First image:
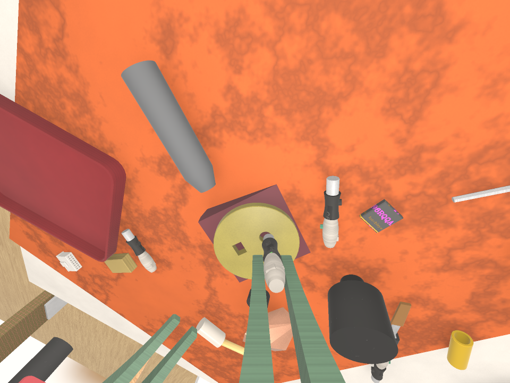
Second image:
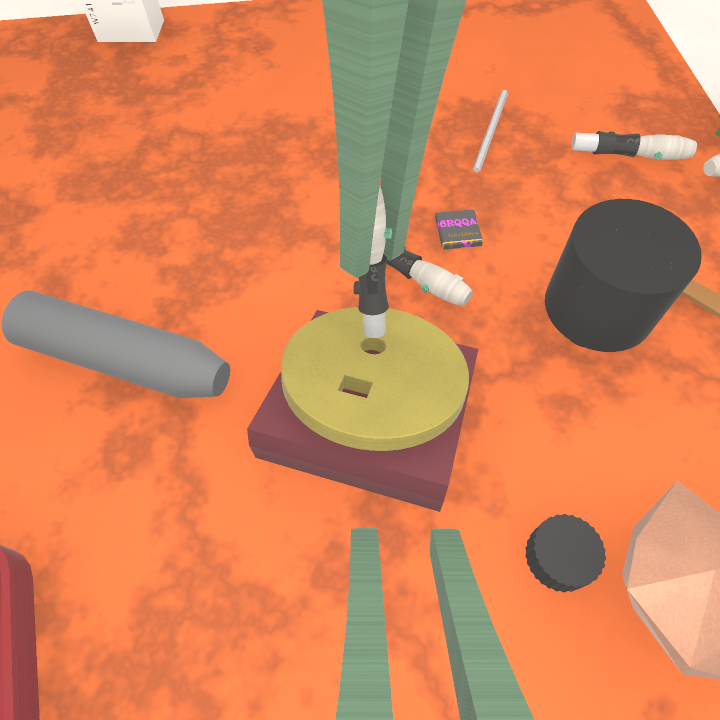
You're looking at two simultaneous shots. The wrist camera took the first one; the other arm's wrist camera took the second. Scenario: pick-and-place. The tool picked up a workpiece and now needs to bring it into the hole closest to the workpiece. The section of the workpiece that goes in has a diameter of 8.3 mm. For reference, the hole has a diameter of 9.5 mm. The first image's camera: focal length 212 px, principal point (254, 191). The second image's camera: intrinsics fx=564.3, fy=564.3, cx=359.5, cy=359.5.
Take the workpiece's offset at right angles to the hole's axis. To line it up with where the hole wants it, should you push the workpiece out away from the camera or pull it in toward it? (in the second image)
Pull in

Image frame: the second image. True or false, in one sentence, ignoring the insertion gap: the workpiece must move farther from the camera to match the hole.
False, it must not move farther from the camera.

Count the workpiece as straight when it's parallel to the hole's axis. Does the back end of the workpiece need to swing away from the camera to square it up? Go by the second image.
No

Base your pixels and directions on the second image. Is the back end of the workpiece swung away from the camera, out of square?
Yes

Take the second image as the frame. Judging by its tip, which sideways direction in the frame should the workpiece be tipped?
Left

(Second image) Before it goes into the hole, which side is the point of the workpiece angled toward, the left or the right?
It's angled toward the right.
